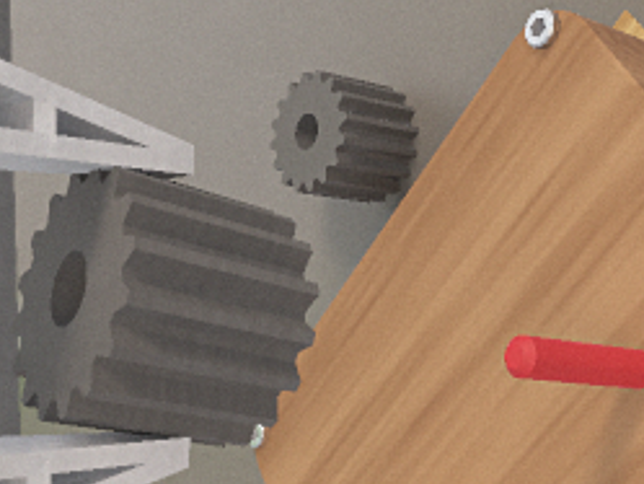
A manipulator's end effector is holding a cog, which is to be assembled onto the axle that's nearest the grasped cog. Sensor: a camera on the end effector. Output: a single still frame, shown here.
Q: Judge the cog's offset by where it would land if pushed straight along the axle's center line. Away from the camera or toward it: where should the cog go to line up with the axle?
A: Away from it

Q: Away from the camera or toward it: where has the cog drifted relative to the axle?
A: Toward it

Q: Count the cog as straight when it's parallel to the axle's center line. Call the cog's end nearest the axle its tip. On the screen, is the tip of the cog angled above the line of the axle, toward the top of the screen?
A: No

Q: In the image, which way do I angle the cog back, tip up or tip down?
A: Tip up

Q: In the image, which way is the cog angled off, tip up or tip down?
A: Tip down
